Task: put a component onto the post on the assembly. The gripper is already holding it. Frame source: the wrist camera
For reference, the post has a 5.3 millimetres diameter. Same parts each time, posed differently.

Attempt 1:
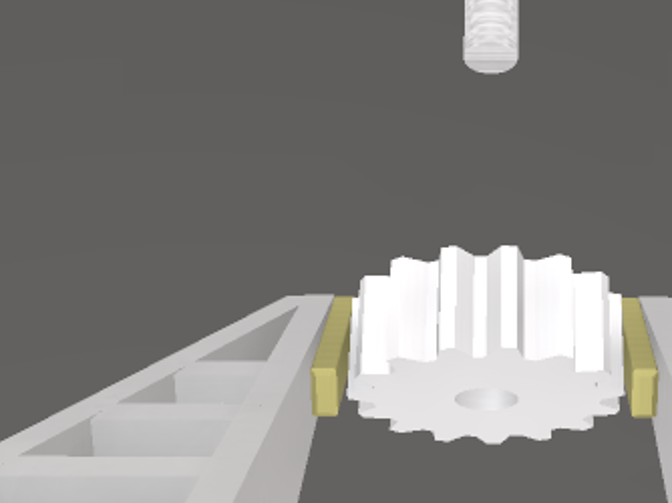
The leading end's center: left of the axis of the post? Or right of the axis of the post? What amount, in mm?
0.1 mm left

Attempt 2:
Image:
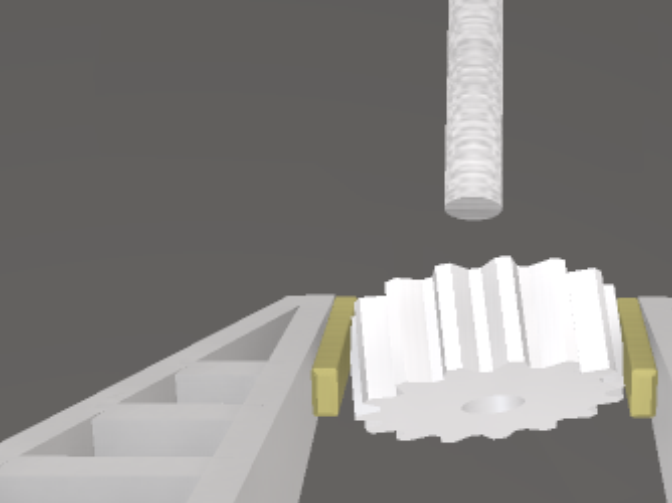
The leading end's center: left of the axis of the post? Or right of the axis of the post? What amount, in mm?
0.9 mm right

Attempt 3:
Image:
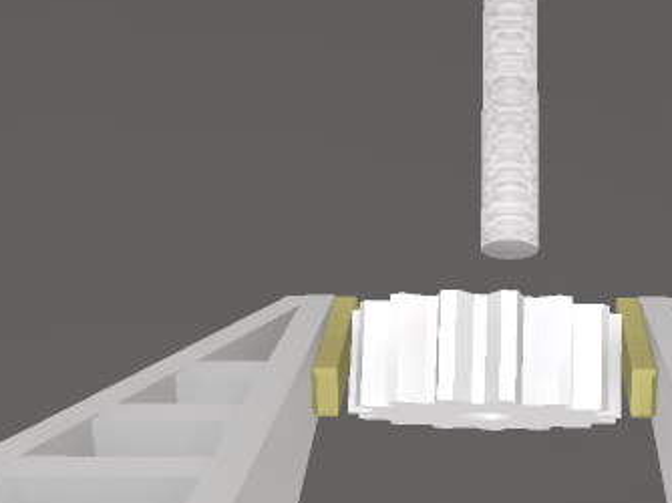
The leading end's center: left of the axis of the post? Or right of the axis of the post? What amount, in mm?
1.9 mm left

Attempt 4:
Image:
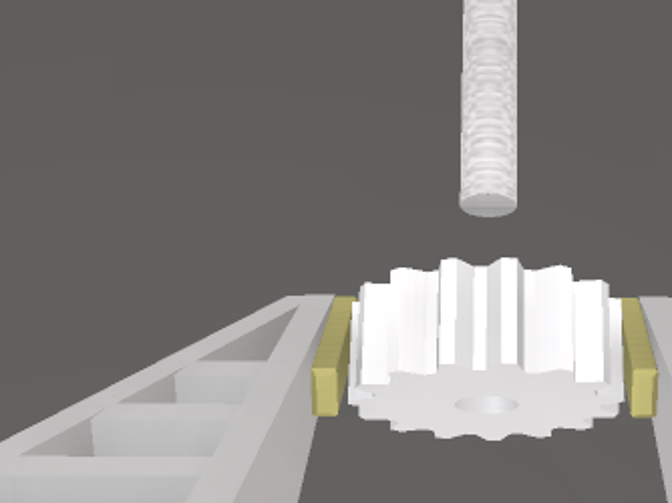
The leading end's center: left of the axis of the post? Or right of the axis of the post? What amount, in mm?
0.0 mm
